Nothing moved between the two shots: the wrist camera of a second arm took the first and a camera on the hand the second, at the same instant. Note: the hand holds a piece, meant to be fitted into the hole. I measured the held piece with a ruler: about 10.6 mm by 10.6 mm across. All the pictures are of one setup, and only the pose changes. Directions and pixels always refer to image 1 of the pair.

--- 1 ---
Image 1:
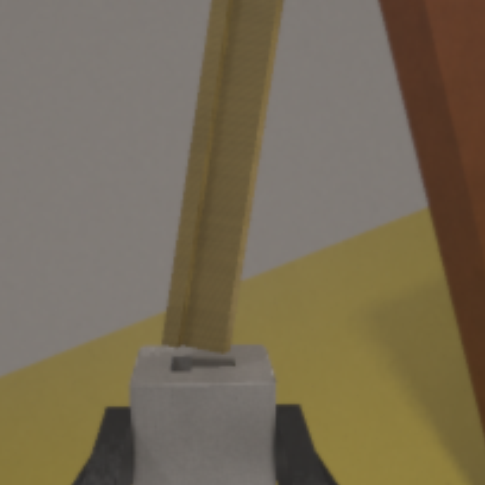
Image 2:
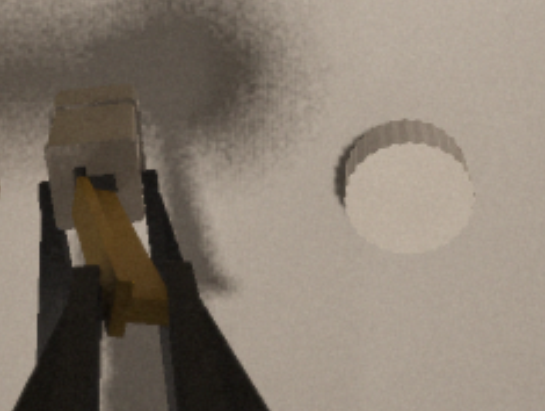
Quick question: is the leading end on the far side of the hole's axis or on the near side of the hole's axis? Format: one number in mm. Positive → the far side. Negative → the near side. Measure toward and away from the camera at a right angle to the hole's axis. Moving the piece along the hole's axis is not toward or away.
-2

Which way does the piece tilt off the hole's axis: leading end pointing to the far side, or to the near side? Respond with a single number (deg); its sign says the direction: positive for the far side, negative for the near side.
-5.2

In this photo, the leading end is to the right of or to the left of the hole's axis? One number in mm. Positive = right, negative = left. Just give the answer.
-1

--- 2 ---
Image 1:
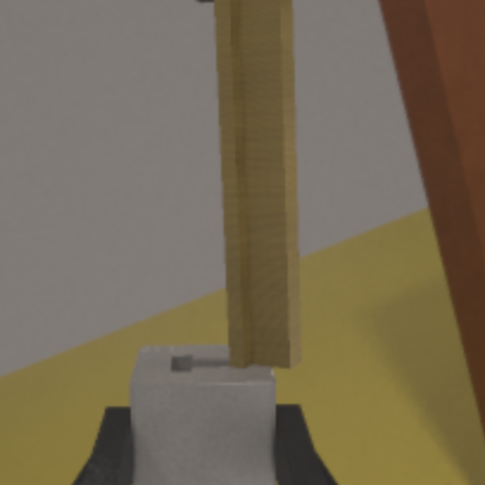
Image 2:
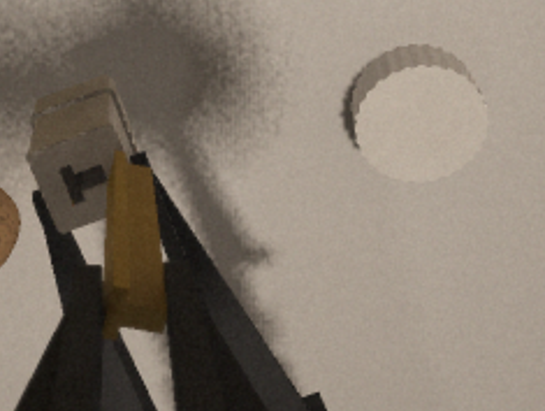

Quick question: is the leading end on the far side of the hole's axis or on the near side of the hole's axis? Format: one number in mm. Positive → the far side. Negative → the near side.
-2

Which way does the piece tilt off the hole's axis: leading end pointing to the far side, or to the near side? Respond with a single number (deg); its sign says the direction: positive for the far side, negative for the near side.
0.2

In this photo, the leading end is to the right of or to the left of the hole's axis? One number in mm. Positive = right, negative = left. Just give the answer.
12
